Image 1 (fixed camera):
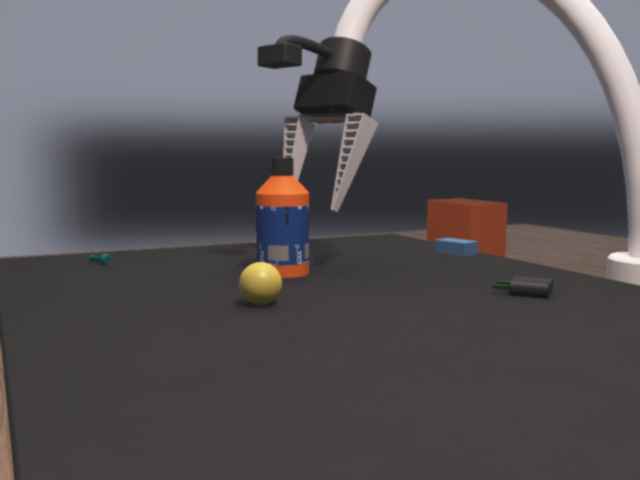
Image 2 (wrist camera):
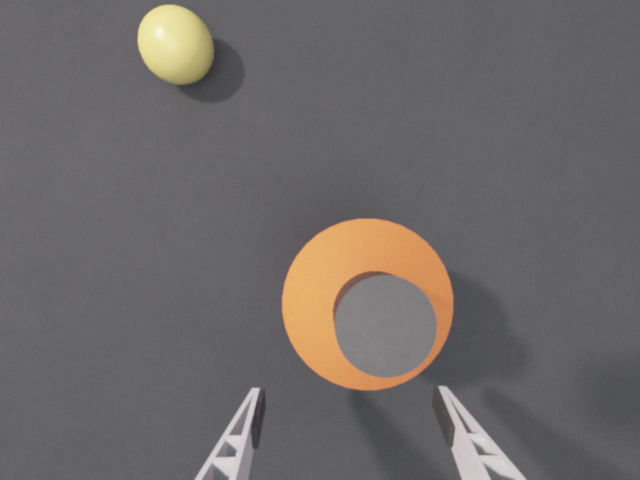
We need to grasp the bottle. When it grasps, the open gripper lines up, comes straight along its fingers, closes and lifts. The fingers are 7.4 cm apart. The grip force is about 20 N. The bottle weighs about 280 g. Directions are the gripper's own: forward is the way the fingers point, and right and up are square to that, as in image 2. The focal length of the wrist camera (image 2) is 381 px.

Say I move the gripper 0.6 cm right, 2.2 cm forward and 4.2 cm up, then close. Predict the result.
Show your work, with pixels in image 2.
Open fingertips: (279, 288) and (439, 287)
Their height above the table: 7.2 cm
Way in: clear.
The fingers overlap it by 6.4 cm from their tips.
Width at the pads: 6.5 cm
Once gripped, the pads press on it head-on.
Weight: about 280 g
Center of mass: (357, 291)
The pads can hold that.
Answer: It's held firmly, and lifts cleanly.
